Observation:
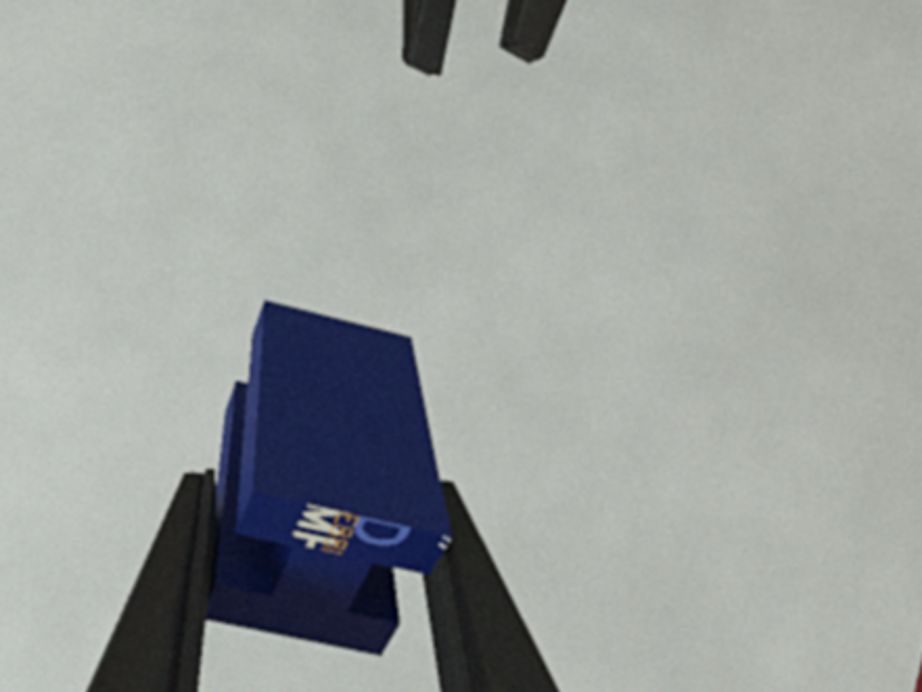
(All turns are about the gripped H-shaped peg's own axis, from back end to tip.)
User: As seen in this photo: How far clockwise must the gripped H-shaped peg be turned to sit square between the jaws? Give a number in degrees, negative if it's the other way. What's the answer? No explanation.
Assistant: -15

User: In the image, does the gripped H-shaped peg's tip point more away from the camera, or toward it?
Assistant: Away
